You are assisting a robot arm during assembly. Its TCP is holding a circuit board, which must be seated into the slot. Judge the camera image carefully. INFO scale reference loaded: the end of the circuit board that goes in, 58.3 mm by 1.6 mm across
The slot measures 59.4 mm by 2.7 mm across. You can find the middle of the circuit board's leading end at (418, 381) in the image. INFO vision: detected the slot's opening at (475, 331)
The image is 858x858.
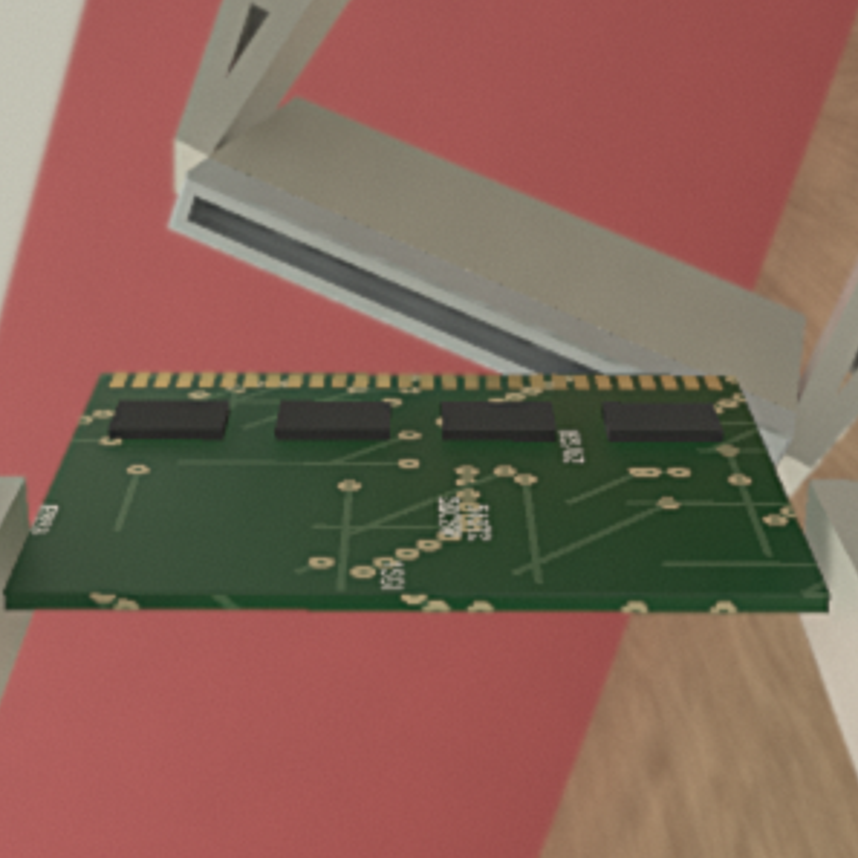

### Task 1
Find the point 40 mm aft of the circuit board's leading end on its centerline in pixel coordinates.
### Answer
(417, 570)
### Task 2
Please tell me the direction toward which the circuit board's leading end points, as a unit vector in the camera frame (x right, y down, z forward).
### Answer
[0.00, -0.40, 0.92]
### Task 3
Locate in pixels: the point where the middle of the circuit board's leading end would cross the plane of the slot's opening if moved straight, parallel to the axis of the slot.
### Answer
(435, 355)
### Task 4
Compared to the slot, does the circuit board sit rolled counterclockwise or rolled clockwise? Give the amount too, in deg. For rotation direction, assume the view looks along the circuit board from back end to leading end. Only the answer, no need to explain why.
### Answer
Counterclockwise, 20°
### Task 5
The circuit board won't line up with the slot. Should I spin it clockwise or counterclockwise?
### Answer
Spin it 20° clockwise.
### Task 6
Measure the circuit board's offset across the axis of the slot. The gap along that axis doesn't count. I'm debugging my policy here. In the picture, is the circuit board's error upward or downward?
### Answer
Downward
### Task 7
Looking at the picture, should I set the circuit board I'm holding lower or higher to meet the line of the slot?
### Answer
higher
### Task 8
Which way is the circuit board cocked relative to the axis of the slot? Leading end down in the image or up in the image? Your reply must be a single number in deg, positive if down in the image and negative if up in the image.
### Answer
-1
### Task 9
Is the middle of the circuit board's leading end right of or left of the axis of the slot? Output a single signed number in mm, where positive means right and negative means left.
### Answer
-3.9
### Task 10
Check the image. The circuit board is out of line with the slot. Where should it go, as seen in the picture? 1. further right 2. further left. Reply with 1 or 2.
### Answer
1
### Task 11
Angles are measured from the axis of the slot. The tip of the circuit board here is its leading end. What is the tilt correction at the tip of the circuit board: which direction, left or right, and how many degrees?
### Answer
Right, 12°
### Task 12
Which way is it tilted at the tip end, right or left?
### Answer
left
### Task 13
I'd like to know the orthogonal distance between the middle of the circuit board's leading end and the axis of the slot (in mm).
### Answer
4.7 mm
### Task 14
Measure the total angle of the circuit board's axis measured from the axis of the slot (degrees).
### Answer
12°
